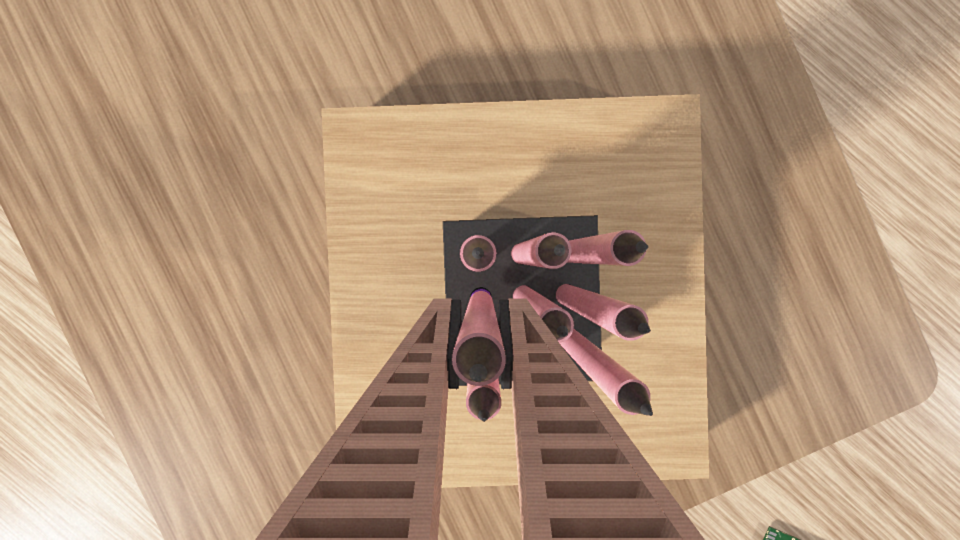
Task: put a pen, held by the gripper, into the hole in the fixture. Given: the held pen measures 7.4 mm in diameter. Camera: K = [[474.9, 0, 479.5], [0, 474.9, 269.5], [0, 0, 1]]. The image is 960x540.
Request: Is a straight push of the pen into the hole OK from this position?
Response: Yes. It's lined up and straight, so guide it straight in.
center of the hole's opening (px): (480, 298)
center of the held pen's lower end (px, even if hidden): (481, 299)
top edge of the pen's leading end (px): (481, 291)
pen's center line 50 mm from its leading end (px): (480, 317)
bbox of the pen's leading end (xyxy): [473, 291, 489, 307]
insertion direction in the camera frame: [0.00, -0.03, 1.00]
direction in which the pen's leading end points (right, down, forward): [0.01, -0.02, 1.00]
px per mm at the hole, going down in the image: 2.8
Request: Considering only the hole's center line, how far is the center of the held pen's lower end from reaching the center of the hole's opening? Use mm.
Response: Unclear when looking along the axis: roughly 1 to 19 mm. A side view would settle it.
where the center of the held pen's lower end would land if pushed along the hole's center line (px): (481, 298)
